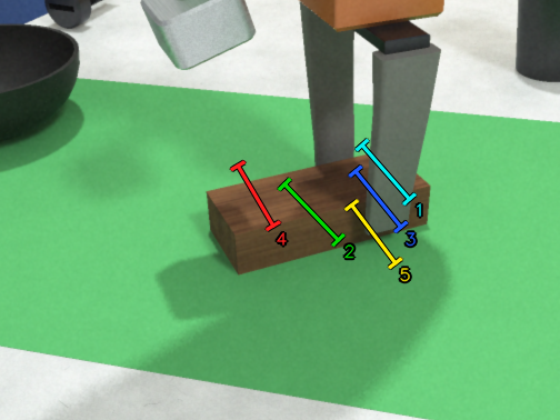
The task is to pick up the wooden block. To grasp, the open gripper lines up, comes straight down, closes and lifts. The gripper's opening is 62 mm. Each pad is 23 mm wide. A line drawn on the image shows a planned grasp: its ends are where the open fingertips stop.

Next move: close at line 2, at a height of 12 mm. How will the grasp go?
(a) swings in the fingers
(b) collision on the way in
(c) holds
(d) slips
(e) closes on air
c
